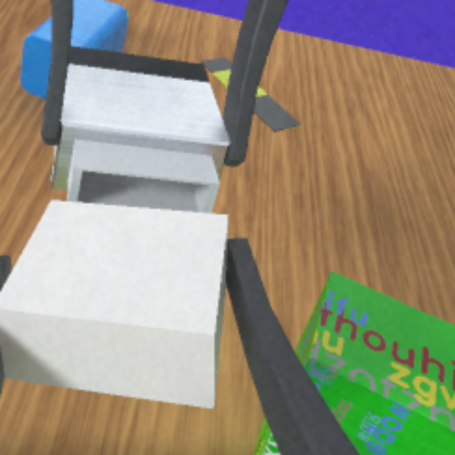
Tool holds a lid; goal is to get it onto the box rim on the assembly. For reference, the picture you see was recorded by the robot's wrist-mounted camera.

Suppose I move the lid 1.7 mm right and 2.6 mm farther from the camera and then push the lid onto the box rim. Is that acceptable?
Not yet. That move goes the wrong way. Swing the lid's back end 14° right and 4° farther from the camera, pivoting on its leading end. Turn it 13° clockwise, as seen from its back end. Shift the lid 1.7 mm right and 2.6 mm closer to the camera. Then push it straight on.
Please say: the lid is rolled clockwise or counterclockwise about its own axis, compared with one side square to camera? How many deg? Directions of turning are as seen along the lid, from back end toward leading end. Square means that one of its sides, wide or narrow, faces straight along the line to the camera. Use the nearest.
Counterclockwise, 16°
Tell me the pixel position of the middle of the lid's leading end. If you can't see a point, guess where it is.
(139, 237)
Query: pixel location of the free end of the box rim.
(143, 196)
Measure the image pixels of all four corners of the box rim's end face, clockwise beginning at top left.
(73, 166), (219, 183), (208, 224), (66, 208)
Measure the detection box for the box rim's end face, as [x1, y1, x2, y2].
[66, 166, 219, 224]
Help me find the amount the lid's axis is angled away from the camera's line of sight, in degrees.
39°
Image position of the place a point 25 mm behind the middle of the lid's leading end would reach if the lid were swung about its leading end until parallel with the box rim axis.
(149, 344)
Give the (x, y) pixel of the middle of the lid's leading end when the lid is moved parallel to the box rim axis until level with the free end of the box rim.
(136, 207)
